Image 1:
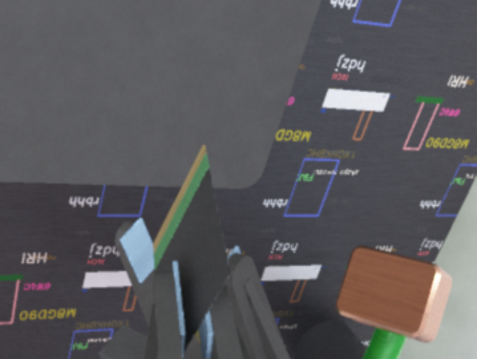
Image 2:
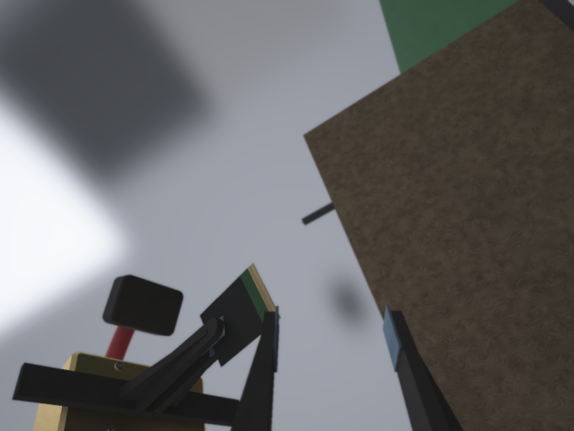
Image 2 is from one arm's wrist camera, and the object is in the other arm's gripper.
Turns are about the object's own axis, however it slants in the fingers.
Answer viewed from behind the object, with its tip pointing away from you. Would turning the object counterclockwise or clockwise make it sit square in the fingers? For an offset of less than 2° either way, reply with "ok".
counterclockwise
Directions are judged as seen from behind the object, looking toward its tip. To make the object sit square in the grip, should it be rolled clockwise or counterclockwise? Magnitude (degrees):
counterclockwise, 21°
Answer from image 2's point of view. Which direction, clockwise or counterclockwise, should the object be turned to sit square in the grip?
clockwise
